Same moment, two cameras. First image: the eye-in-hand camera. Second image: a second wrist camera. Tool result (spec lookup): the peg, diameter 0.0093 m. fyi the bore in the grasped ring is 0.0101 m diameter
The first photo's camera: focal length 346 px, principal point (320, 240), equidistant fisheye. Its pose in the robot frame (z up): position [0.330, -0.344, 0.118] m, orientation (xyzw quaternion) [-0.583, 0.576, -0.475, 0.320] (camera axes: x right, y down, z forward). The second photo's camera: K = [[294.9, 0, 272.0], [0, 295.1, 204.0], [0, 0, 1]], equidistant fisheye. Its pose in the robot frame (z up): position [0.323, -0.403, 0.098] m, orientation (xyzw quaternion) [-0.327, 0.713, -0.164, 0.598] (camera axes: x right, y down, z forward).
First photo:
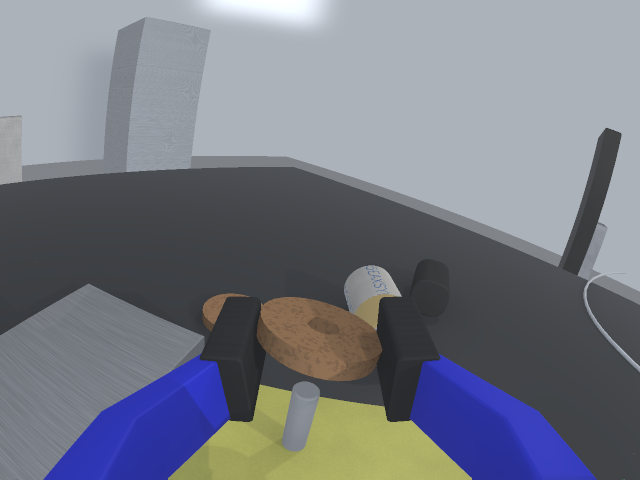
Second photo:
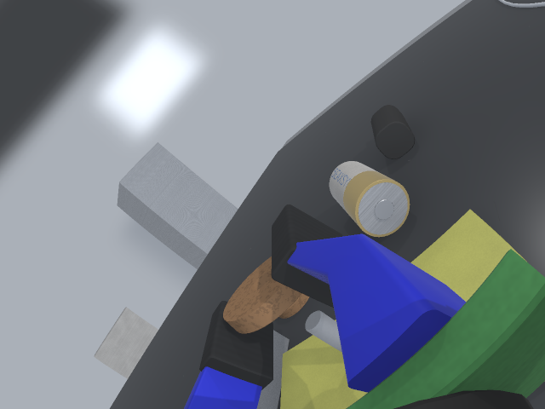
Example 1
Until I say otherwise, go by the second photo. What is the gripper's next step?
Tilt the grasped ring's tail end 9.6° toward the bottom of the picture and 4.3° to the near side, pivoting on its leading end. Shift the grasped ring 1 mm to the near side. Then slide it straight on.
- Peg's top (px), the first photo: (306, 389)
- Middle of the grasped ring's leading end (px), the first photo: (316, 343)
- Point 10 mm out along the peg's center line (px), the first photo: (312, 368)
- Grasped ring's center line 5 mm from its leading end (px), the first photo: (321, 329)
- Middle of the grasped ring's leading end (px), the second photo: (274, 293)
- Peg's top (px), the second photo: (312, 320)
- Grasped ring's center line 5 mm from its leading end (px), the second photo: (264, 283)
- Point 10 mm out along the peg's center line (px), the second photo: (293, 307)
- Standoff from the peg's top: 19 mm
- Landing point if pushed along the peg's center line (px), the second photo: (312, 319)
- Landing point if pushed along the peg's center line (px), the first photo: (306, 388)
